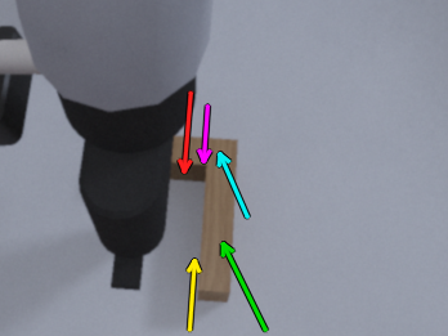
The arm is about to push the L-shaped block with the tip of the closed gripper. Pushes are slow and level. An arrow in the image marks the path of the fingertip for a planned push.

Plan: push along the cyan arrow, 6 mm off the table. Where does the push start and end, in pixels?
From (247, 216) to (219, 153)

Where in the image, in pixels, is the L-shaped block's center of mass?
(200, 197)

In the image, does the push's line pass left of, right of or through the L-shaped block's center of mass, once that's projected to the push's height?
Right of it

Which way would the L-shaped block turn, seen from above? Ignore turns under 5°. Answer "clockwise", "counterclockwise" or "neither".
counterclockwise
